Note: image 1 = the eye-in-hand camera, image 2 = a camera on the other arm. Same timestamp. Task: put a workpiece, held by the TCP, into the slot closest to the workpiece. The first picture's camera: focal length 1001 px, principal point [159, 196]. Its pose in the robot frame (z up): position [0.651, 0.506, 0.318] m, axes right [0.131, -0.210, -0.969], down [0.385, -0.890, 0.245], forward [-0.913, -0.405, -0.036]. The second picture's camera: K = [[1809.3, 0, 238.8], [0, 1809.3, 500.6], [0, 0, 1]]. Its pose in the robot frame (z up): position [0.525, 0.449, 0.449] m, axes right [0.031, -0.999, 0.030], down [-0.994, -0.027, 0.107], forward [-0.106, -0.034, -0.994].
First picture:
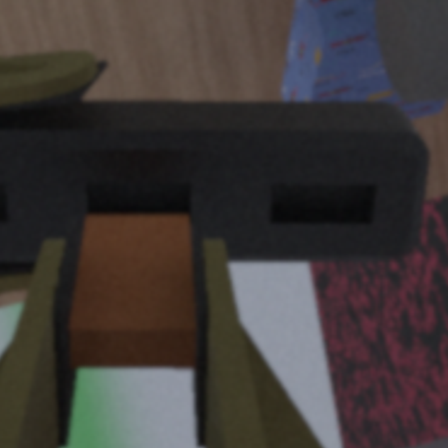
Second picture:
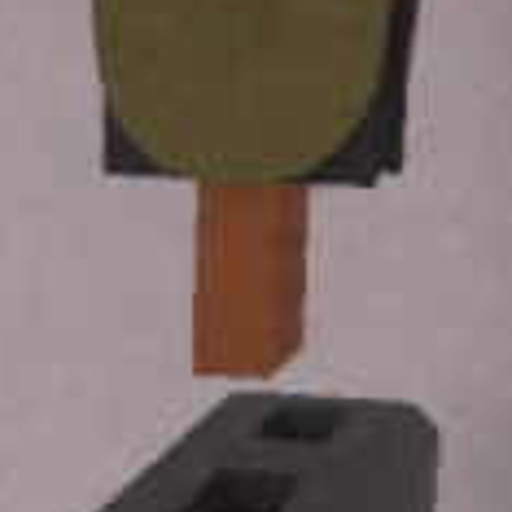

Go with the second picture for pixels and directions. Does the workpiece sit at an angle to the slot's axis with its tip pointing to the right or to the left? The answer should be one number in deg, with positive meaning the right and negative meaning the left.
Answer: 0
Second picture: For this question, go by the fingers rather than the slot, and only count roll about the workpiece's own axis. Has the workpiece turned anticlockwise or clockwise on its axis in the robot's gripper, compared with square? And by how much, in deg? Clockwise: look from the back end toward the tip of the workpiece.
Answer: 0°
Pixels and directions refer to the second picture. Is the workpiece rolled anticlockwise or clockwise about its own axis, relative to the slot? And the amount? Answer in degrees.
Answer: 0°
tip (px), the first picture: [137, 232]
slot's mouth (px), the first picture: [139, 203]
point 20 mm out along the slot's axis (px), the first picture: [136, 265]
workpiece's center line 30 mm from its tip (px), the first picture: [132, 346]
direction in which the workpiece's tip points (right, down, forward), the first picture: [0.00, -0.41, 0.91]
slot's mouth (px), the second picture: [245, 494]
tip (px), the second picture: [249, 361]
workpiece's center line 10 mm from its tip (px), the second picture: [254, 222]
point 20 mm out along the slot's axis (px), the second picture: [254, 221]
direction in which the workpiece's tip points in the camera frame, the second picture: [-0.03, 0.97, 0.24]
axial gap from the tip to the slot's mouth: 10.0 mm
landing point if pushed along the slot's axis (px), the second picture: [245, 494]
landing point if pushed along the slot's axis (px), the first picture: [139, 203]
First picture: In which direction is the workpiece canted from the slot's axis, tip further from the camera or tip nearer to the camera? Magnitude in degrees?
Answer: 0°
